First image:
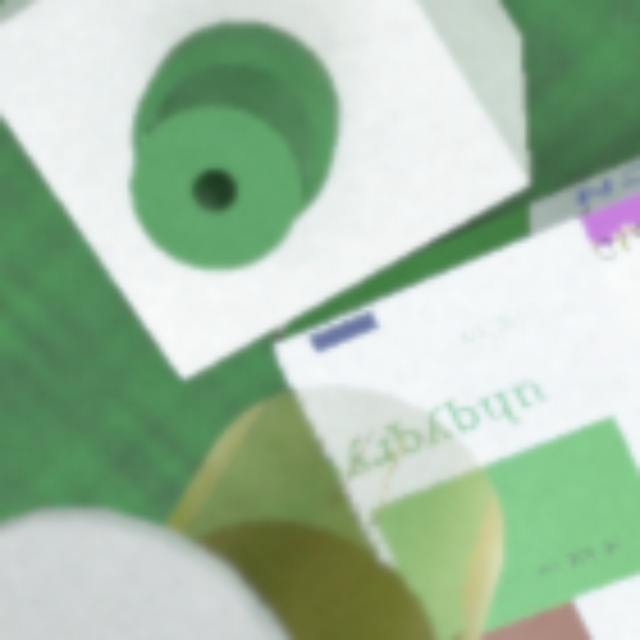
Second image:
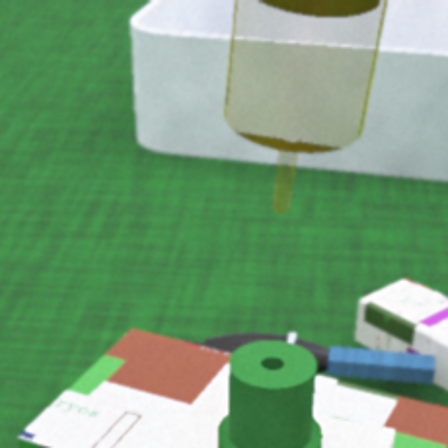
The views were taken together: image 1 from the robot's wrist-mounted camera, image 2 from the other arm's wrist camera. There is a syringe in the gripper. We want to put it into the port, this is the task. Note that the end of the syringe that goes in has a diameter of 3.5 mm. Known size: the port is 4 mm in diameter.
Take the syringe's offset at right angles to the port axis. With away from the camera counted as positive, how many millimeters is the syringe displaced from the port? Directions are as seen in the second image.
21.7 mm
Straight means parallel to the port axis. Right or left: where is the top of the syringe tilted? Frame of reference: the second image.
right
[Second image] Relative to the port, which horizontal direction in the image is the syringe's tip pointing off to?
Left
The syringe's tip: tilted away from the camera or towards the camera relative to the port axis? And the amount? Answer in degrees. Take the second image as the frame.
away, 6 degrees
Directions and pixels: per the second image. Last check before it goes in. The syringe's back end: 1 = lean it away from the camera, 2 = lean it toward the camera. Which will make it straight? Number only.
1
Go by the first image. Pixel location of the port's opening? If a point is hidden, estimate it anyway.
[214, 190]
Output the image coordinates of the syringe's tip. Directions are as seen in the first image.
[386, 438]
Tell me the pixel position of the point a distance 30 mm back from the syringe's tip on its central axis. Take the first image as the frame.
[309, 612]
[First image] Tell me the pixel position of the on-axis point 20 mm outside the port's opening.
[186, 267]
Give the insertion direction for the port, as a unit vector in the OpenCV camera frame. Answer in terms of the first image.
[0.16, -0.38, 0.91]
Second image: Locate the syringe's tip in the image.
[280, 209]
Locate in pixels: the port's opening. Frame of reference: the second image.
[272, 363]
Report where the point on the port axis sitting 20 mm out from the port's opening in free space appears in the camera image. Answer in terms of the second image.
[277, 256]
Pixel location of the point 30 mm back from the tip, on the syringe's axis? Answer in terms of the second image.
[305, 37]
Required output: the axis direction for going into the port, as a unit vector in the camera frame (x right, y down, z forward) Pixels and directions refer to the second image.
[0.00, 0.78, 0.62]
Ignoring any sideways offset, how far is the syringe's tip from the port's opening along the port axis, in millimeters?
18.3 mm
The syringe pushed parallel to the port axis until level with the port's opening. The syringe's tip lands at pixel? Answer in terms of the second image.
[276, 301]
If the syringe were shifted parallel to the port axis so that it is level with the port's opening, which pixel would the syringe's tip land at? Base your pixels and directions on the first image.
[395, 354]
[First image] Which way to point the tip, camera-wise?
Away from the camera.
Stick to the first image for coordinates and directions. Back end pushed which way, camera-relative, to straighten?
Toward the camera.
